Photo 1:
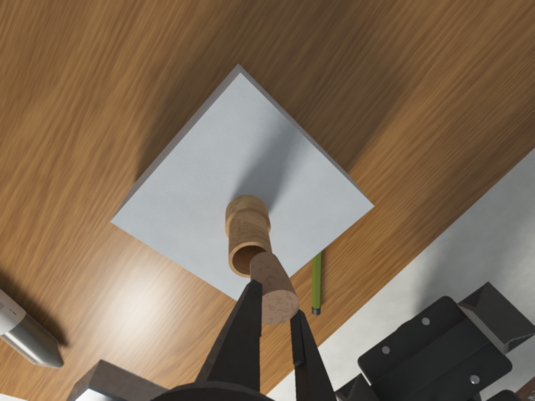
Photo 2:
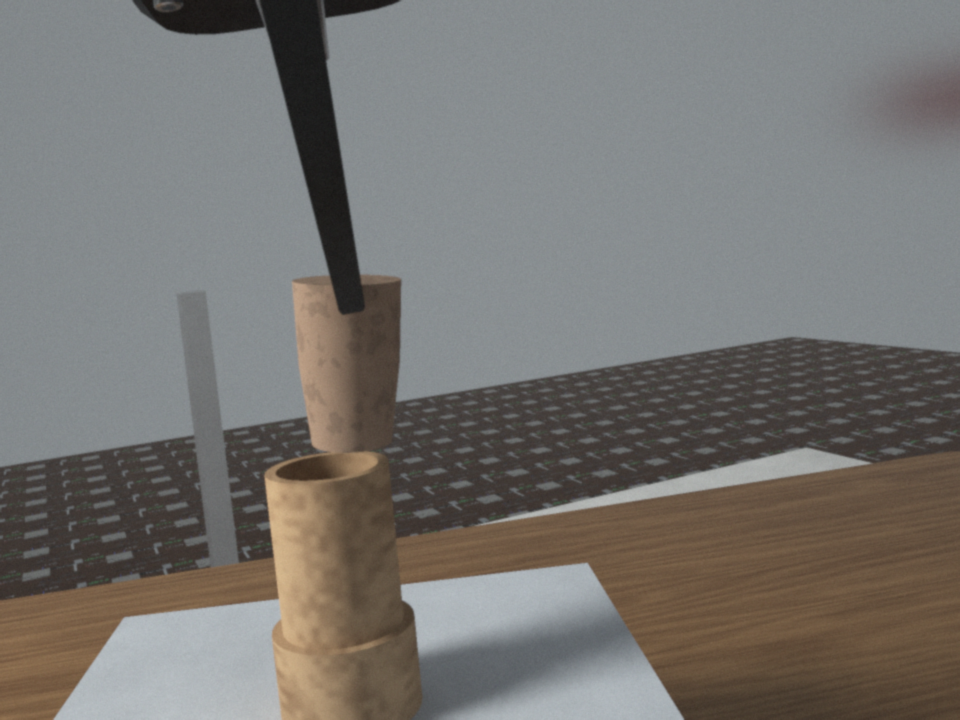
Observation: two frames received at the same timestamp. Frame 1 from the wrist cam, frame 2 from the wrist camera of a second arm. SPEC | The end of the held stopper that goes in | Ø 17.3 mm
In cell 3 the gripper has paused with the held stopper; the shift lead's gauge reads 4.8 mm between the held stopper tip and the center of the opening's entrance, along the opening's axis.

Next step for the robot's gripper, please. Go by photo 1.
Swing the held stopper's rear end 5° left, pivoting on its tip. Shift the held stopper 6.1 mm left and 0.7 mm to the far side. Then push it straight in.
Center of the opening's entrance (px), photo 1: (251, 260)
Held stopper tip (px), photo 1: (264, 264)
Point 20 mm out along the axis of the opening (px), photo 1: (253, 289)
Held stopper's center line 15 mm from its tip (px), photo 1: (270, 285)
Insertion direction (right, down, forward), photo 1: [-0.10, -0.46, 0.88]
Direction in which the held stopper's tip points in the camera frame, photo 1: [-0.19, -0.45, 0.88]
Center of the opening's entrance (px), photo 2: (327, 466)
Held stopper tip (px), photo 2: (352, 441)
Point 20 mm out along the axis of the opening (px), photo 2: (315, 355)
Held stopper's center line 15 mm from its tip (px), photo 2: (349, 357)
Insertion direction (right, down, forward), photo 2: [0.08, 0.99, 0.13]
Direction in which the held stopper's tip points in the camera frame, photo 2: [0.00, 0.98, 0.18]
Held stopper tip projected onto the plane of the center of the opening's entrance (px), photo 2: (354, 468)
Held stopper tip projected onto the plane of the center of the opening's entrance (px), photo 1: (263, 257)

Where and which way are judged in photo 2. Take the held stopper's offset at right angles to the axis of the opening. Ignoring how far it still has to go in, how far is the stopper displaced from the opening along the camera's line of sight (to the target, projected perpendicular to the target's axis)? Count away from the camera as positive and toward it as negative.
-3.8 mm
